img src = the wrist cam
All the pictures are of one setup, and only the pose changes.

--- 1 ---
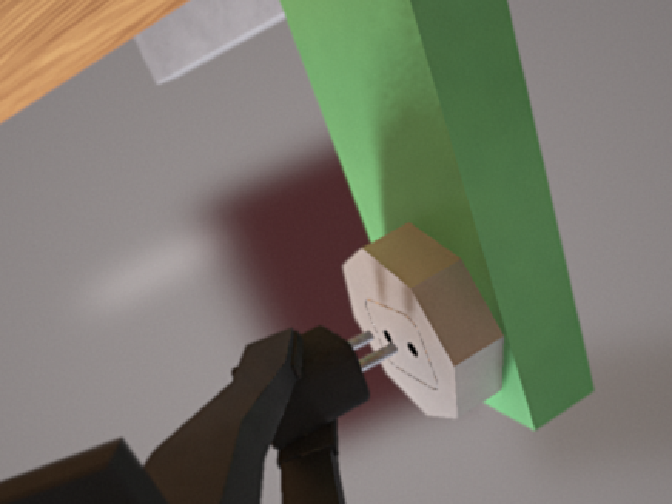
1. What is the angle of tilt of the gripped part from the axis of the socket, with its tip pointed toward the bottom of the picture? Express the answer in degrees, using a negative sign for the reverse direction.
3
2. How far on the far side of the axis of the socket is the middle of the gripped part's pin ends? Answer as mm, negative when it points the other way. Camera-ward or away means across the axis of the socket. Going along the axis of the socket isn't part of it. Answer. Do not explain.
-2.0
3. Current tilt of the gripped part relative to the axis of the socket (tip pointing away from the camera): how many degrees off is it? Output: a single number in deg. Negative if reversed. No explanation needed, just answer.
2
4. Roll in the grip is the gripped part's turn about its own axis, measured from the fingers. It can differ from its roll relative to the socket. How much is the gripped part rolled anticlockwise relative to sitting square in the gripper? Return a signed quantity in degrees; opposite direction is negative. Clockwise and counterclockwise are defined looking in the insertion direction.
0
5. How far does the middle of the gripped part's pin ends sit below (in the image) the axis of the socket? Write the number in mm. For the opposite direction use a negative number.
-3.9
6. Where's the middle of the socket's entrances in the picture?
(399, 342)
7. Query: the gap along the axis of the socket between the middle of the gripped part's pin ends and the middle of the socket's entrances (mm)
6.1

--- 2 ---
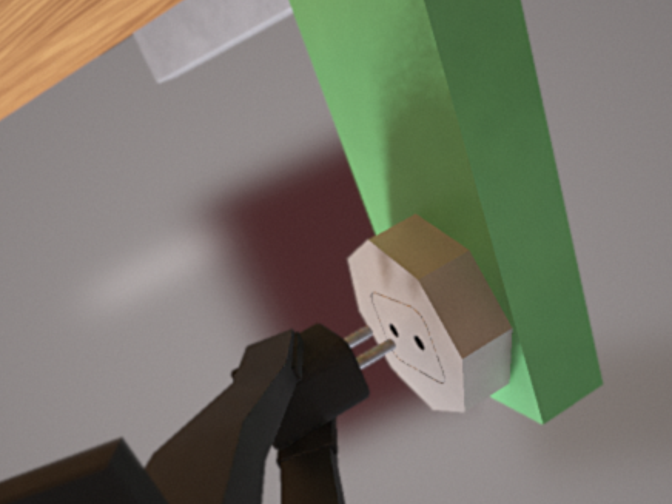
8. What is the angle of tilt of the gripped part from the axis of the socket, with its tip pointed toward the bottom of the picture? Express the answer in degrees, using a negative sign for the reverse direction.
0
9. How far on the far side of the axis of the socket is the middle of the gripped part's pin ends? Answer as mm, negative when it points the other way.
-1.0
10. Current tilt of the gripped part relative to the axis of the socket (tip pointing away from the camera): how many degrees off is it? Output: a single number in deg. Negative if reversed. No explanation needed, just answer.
-1
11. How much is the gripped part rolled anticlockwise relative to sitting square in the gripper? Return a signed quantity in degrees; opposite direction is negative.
0
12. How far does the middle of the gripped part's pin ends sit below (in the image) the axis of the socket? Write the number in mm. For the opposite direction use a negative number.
-4.7
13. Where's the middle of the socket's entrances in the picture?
(405, 336)
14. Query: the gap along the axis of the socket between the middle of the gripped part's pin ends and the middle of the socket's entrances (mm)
8.6

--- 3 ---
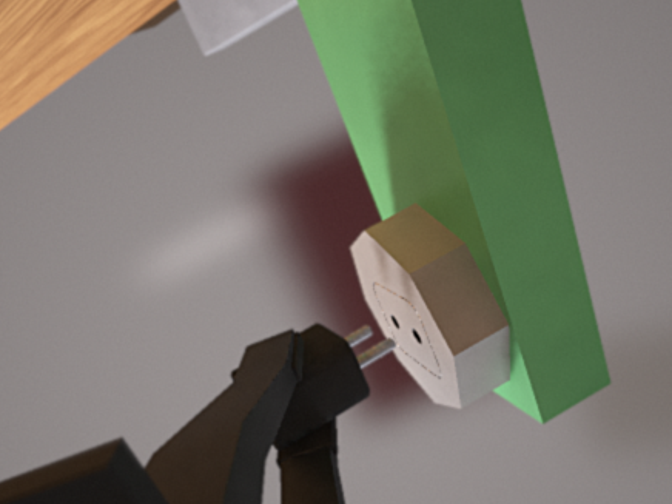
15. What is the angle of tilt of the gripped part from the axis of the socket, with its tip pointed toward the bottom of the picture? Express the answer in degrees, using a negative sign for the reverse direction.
-1
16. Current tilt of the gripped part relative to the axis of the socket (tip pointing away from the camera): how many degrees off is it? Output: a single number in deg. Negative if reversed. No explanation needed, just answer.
6
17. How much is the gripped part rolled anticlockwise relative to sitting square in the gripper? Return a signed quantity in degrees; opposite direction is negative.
0
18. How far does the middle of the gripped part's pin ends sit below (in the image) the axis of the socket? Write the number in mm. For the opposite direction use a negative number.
-2.2
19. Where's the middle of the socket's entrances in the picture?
(405, 328)
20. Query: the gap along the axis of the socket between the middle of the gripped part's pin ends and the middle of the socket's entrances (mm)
8.6

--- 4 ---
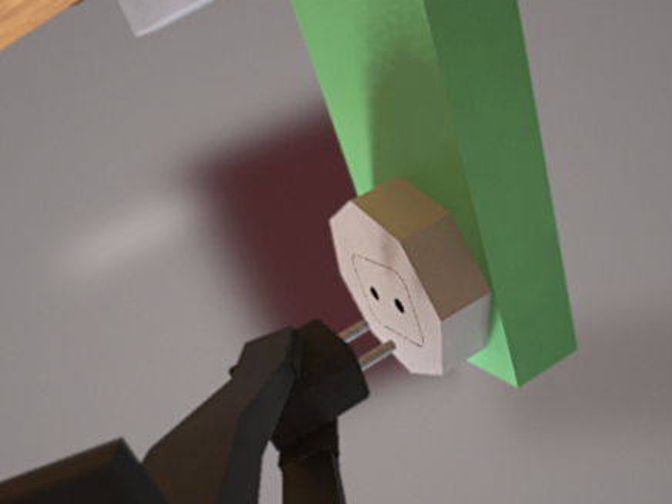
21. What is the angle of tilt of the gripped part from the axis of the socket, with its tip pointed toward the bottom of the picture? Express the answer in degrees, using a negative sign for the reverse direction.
-1
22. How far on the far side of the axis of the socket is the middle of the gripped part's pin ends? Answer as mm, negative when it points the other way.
-1.8
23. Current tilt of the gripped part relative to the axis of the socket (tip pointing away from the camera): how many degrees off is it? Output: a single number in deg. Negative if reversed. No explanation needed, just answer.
0
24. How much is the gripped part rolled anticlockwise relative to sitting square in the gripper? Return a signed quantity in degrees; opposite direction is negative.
-11
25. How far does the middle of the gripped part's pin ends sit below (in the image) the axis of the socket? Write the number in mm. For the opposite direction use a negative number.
10.0
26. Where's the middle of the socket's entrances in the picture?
(386, 299)
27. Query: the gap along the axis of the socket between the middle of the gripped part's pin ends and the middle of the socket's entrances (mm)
9.6

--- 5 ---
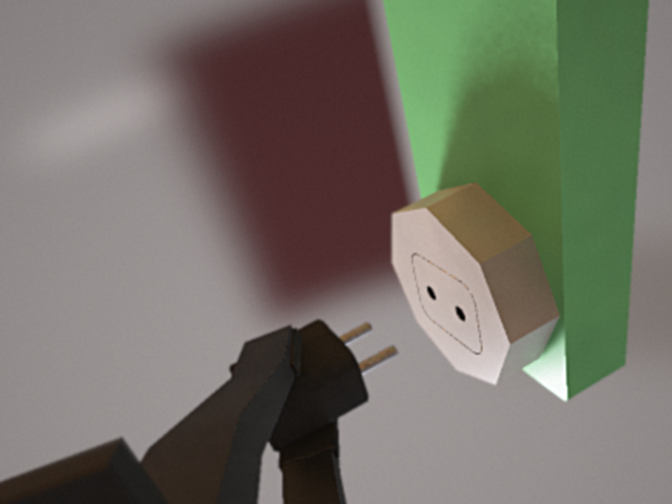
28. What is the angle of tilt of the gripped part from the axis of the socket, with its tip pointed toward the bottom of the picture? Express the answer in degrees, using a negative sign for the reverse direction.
0
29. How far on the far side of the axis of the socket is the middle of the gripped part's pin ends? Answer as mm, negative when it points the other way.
0.5
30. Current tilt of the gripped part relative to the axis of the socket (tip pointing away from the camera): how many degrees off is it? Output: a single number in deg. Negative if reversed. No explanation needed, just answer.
0
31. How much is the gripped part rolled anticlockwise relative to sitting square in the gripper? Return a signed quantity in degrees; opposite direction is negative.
-14
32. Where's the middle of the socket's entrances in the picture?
(445, 303)
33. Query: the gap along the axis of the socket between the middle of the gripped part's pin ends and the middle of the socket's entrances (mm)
28.0

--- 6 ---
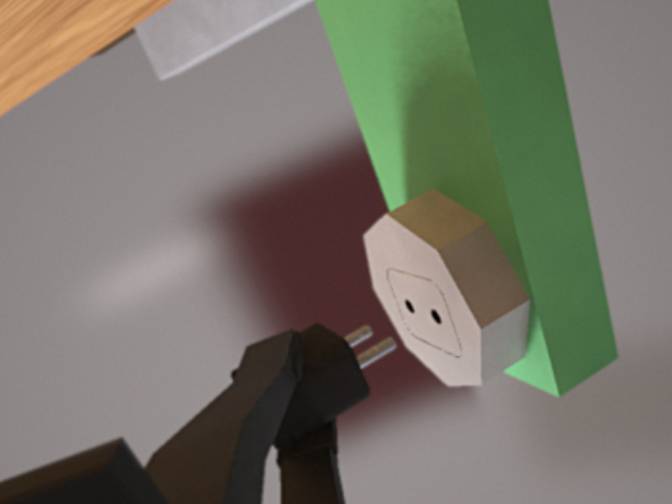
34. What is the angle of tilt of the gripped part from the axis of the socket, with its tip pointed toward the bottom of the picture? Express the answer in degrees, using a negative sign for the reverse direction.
0
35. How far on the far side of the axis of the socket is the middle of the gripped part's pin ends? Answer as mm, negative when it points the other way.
0.0
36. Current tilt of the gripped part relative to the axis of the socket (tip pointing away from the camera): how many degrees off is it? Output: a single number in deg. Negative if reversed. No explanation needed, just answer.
0
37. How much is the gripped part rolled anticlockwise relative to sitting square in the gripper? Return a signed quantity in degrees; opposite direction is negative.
0
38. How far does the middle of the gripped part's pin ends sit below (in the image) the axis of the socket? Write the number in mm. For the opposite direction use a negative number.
0.0
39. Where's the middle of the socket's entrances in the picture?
(422, 311)
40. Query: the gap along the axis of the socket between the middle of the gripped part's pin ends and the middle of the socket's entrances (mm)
19.1

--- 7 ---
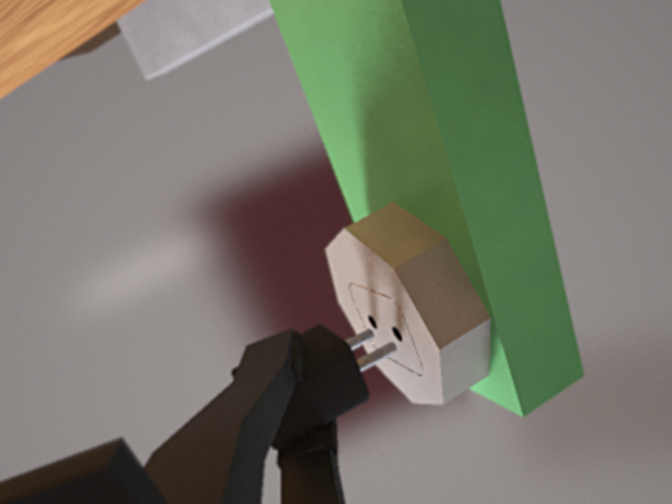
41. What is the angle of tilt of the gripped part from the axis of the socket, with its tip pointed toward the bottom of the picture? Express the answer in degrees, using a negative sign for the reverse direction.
3
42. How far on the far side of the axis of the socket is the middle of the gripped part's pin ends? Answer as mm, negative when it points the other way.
2.5
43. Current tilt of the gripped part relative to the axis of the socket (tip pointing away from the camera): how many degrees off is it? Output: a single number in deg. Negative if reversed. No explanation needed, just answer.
-1
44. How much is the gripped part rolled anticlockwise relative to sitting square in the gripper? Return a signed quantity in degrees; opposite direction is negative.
0
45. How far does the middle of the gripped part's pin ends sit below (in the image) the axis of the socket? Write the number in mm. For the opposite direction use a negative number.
3.5
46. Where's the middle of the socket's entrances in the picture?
(384, 327)
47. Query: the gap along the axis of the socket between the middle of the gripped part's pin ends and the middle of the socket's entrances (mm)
1.9
